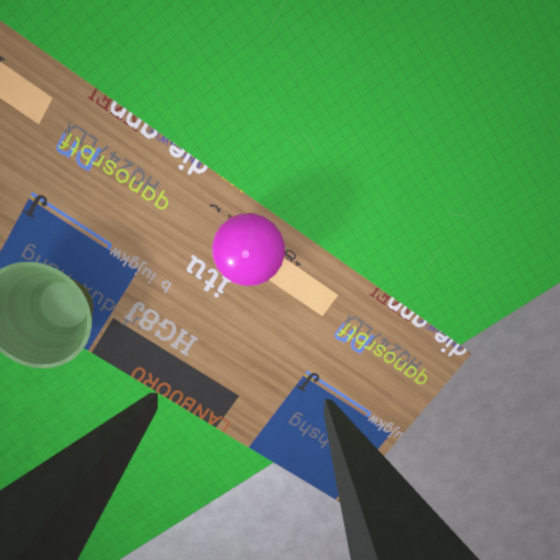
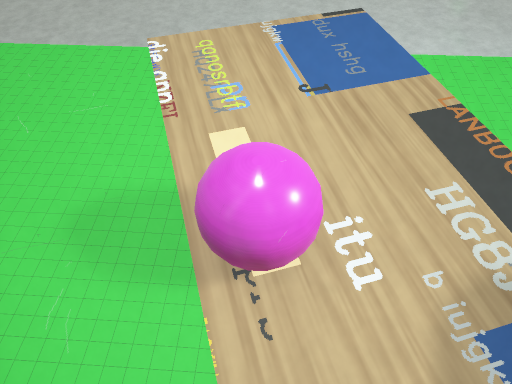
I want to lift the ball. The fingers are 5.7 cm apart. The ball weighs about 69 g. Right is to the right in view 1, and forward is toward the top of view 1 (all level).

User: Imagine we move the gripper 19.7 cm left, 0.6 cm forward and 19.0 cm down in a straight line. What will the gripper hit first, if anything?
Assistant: The bowl
